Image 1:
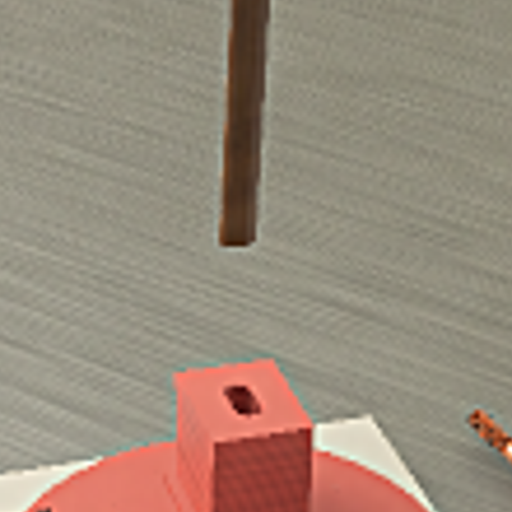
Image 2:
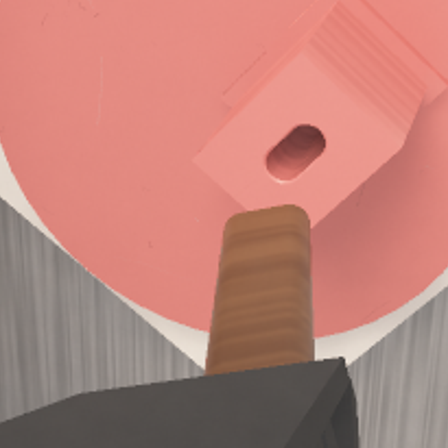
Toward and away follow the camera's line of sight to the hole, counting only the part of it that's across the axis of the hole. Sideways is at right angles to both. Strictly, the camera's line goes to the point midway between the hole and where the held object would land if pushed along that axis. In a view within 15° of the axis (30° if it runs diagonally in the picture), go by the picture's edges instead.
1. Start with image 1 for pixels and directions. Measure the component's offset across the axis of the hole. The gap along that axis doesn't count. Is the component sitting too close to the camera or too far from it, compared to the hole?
Too far

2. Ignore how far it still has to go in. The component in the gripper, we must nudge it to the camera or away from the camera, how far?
To the camera, 5.4 mm.

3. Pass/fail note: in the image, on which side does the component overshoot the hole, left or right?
Left

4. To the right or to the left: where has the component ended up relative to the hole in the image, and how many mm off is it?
To the left, 1.6 mm

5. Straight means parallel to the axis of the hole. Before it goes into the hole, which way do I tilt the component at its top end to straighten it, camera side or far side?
Camera side

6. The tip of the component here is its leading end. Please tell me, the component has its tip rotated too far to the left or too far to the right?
Too far to the left.

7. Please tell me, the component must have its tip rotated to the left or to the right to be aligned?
To the right.

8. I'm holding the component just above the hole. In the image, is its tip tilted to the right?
No
